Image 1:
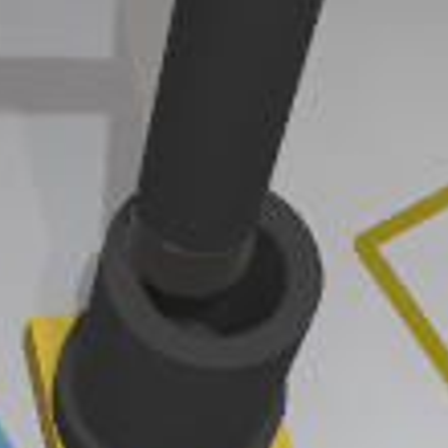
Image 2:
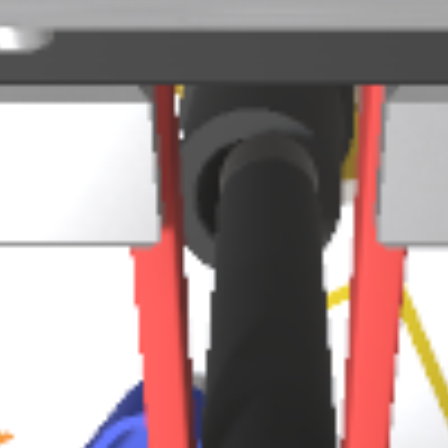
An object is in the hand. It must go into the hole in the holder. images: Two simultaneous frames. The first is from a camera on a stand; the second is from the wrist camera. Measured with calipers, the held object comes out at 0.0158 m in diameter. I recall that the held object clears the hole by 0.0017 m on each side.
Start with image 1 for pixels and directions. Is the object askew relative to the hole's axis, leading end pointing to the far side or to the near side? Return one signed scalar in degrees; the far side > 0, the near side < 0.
-2.5
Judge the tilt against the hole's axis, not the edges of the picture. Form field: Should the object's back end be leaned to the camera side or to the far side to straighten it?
The back end should be leaned 2.5° to the camera side.
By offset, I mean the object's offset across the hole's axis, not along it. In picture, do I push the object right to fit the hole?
Yes
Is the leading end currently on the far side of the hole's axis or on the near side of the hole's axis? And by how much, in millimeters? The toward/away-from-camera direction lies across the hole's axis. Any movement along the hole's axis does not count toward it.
1.1 mm to the far side
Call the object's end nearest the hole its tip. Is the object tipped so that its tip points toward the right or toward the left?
Its tip points toward the right.
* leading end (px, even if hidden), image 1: (187, 247)
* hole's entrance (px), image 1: (213, 266)
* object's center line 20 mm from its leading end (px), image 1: (209, 159)
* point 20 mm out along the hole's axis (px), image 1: (241, 187)
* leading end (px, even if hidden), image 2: (268, 181)
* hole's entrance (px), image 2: (255, 201)
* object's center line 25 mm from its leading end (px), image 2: (268, 250)
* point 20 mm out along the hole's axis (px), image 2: (246, 258)
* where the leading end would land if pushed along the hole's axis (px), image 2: (269, 180)
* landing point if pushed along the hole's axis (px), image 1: (186, 250)
